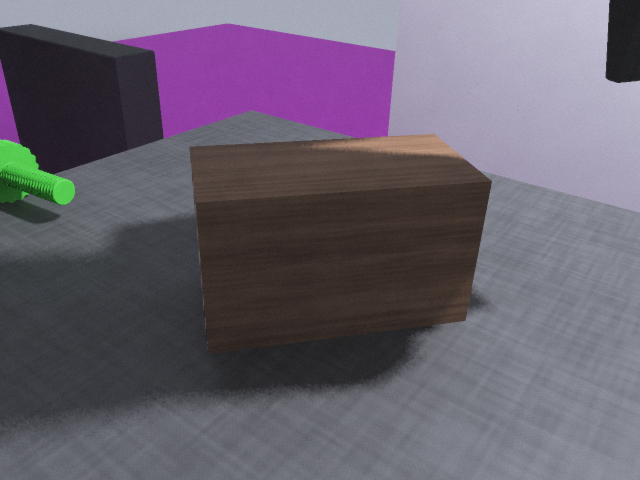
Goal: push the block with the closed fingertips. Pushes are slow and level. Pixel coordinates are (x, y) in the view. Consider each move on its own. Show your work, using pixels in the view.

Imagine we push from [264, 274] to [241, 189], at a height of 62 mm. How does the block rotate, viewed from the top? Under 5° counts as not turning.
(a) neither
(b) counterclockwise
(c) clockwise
Center of mass: [330, 235]
Looking along the push, its line passes 40 mm left of the center of mass.
Pushing on the left turns it clockwise.
Answer: c

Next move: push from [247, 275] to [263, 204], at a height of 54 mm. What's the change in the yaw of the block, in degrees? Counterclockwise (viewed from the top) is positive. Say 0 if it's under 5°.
Center of mass: [330, 235]
Looking along the push, its line passes 30 mm left of the center of mass.
Pushing on the left turns it clockwise.
Answer: -26

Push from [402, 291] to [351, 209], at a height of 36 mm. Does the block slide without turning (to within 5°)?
Center of mass: [330, 235]
Looking along the push, its line passes 17 mm right of the center of mass.
Pushing on the right turns it counterclockwise.
Answer: No.

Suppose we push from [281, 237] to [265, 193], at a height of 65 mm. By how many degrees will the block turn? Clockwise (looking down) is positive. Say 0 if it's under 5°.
Center of mass: [330, 235]
Looking along the push, its line passes 31 mm left of the center of mass.
Pushing on the left turns it clockwise.
Answer: 16

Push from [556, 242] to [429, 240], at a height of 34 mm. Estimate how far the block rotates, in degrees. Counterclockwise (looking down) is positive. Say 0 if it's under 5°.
Center of mass: [330, 235]
The line of the push goes through the center of mass.
That leaves almost no lever to turn it.
Answer: 0
